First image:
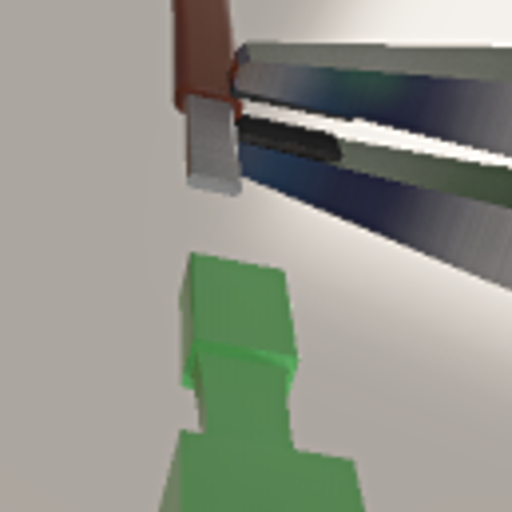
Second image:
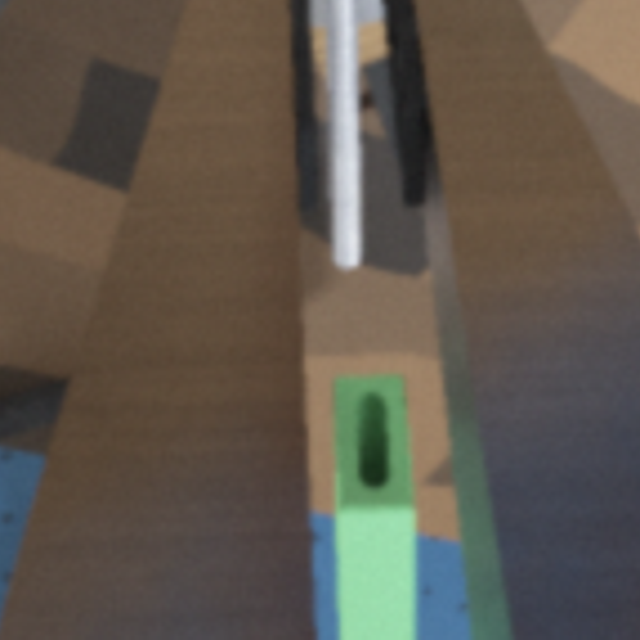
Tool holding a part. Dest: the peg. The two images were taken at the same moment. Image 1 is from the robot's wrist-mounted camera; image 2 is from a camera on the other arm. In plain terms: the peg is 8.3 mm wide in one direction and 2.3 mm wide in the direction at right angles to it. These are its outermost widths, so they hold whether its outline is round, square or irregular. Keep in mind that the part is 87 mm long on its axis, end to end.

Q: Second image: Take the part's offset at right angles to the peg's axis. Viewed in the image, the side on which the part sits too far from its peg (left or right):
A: Right
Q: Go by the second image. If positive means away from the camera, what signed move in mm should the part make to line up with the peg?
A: +2.0 mm
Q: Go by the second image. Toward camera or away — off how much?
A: 2.0 mm toward the camera.
